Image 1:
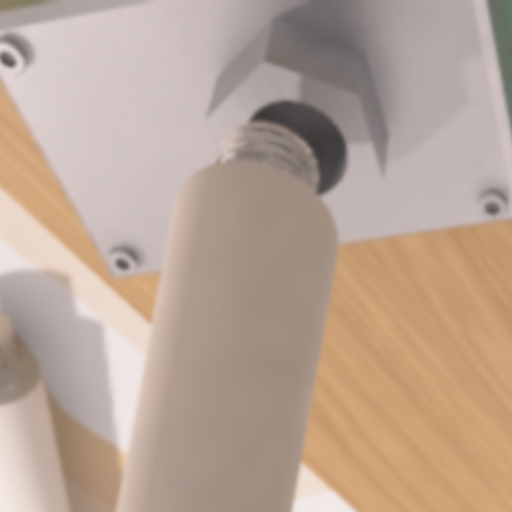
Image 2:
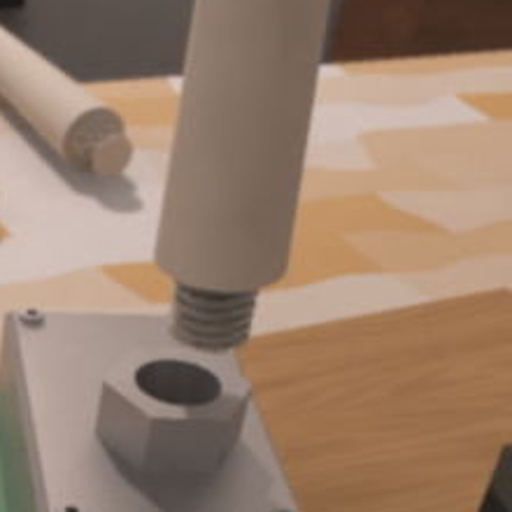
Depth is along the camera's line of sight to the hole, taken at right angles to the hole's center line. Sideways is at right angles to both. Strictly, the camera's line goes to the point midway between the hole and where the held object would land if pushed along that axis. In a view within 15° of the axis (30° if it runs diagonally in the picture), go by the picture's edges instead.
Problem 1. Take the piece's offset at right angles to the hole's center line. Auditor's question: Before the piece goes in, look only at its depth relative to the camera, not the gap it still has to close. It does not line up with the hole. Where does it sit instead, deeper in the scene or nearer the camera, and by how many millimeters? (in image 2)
Deeper in the scene, 3 mm

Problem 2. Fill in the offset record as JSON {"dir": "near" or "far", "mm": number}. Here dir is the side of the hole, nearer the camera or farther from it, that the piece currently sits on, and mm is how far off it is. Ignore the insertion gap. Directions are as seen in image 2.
{"dir": "far", "mm": 3}

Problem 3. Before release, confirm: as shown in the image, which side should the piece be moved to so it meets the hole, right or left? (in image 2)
Left

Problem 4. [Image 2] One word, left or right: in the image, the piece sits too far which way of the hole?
right

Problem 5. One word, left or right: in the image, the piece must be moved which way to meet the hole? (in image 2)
left

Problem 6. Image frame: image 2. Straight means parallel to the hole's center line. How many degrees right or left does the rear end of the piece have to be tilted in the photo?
3° right.

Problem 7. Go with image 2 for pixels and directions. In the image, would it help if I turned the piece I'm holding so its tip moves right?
No

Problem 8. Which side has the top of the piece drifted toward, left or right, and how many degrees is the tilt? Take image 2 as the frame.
Left, 3°
